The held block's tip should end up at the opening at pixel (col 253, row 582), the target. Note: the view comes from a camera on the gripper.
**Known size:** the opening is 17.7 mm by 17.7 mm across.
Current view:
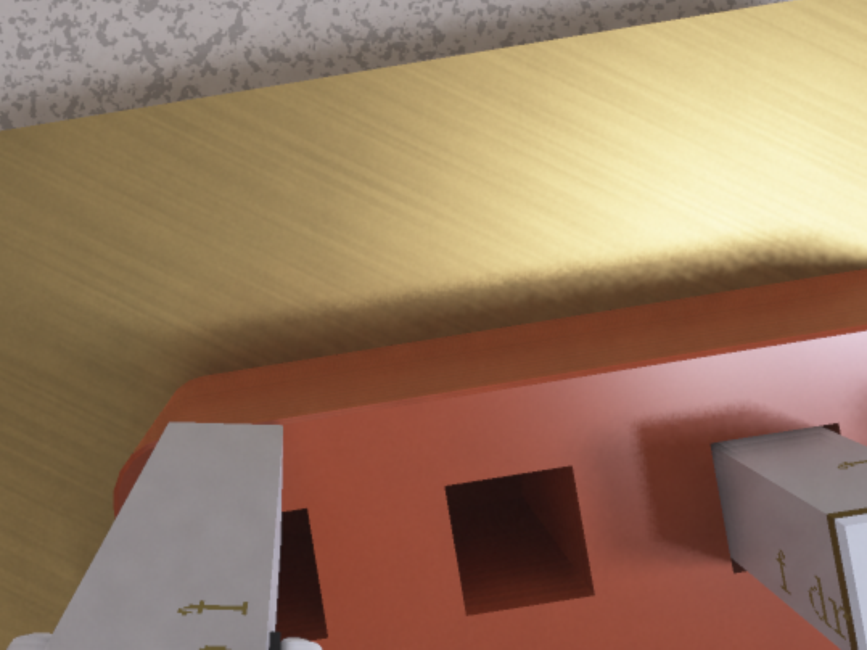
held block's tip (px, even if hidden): (225, 479)
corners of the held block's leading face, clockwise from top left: (174, 425), (278, 428), (276, 533), (171, 530)
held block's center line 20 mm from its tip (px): (211, 533)
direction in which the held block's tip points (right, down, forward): [0.01, 0.02, 1.00]
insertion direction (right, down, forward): [0.02, 0.04, 1.00]
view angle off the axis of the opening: 22 deg
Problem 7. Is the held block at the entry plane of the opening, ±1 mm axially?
yes
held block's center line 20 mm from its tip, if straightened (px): (210, 529)
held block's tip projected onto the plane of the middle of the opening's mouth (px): (225, 478)
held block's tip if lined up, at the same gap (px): (253, 584)
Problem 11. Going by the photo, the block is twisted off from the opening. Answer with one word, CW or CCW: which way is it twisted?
CW
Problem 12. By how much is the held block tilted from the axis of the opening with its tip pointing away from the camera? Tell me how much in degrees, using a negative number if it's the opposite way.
-1
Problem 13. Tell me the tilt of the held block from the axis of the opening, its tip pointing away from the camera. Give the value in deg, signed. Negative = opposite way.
-1
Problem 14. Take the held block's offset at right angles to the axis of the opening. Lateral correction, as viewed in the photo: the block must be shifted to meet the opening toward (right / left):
Right
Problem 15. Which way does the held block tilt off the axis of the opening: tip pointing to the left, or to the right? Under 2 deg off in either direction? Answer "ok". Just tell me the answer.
ok
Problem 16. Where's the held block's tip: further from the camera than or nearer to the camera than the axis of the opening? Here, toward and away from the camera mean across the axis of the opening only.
nearer
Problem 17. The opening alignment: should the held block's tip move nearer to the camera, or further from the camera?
further
